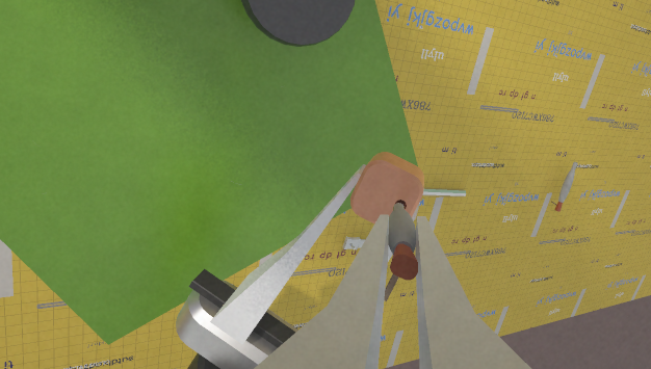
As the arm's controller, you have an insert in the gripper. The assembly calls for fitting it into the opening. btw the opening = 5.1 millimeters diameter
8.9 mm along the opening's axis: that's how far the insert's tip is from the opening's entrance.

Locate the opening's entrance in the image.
(400, 205)
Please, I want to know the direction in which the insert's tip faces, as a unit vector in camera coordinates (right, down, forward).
[0.02, -0.07, 1.00]
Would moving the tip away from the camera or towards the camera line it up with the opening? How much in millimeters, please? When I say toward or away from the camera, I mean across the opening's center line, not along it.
1.3 mm away
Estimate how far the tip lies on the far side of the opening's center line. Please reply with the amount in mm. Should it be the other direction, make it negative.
-1.3
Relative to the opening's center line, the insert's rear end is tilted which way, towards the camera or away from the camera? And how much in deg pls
5° towards
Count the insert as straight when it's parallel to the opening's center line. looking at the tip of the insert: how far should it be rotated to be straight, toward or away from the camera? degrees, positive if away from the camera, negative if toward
-5°
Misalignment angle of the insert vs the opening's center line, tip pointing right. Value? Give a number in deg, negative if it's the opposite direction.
-5
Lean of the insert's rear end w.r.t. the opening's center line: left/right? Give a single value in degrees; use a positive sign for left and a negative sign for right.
-5
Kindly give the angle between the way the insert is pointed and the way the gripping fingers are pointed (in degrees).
6
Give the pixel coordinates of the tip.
(398, 208)
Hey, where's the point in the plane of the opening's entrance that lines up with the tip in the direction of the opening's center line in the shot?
(400, 202)
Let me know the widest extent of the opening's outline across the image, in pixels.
12
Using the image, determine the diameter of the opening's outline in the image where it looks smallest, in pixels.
11
